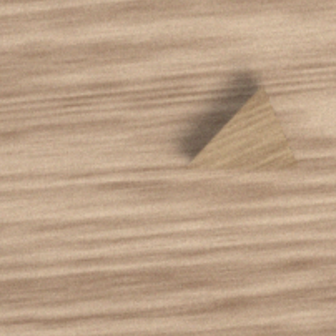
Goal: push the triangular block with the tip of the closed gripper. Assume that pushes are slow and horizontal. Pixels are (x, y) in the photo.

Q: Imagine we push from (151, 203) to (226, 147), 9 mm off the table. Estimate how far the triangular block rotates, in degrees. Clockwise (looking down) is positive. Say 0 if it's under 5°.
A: 24
